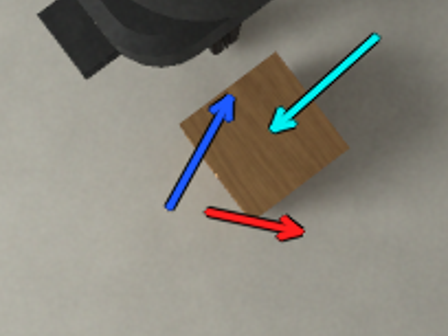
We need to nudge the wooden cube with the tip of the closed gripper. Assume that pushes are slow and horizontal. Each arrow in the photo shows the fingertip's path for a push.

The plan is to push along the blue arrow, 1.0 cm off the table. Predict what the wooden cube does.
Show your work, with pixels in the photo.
The push goes from [169, 206] to [229, 98].
In the photo, it goes mostly up.
The center of mass is at [262, 142].
The push's line passes left of the center of mass.
Pushing up, left of the center of mass, turns it clockwise.
Answer: It slides, and turns clockwise by about 45° (seen from above).
